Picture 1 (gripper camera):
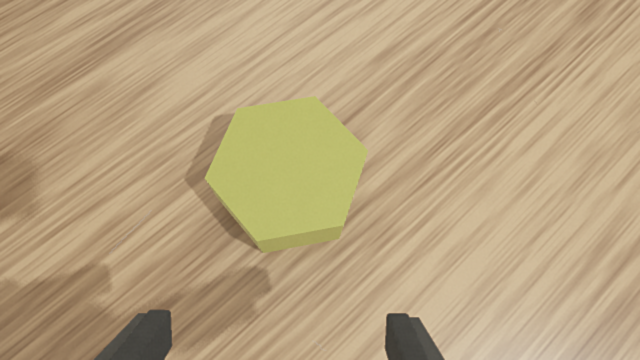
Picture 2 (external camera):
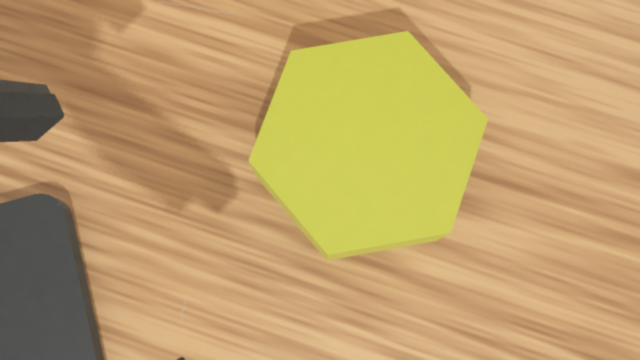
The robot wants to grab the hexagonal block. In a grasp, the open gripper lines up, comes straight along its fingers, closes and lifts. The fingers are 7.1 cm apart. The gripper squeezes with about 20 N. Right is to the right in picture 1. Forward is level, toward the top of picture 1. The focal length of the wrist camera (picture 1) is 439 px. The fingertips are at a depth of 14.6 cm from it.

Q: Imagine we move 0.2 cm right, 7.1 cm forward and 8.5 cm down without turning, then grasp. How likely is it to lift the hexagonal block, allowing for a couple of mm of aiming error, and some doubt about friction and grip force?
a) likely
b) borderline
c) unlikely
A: c
